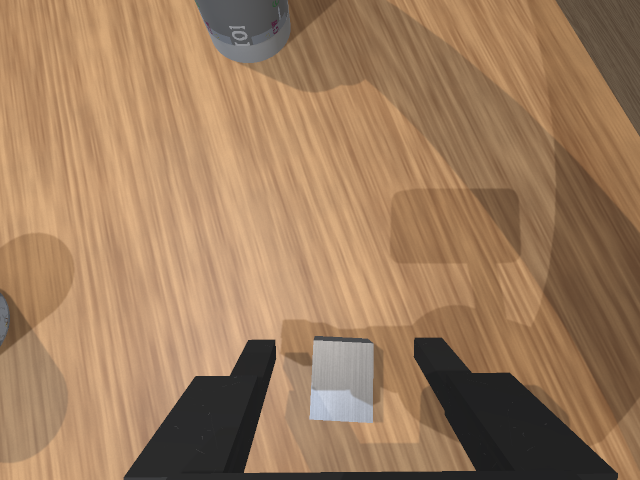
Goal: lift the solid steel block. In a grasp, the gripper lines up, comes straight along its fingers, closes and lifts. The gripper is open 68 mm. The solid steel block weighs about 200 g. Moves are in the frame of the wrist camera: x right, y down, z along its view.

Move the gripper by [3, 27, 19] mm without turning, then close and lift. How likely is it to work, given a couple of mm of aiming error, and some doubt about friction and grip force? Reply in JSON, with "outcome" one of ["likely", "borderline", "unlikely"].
{"outcome": "likely"}

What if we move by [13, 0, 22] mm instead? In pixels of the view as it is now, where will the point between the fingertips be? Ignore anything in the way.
[363, 333]

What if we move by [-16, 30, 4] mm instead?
[313, 403]

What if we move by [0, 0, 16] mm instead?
[342, 336]

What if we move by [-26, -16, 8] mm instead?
[292, 310]

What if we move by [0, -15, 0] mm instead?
[345, 317]
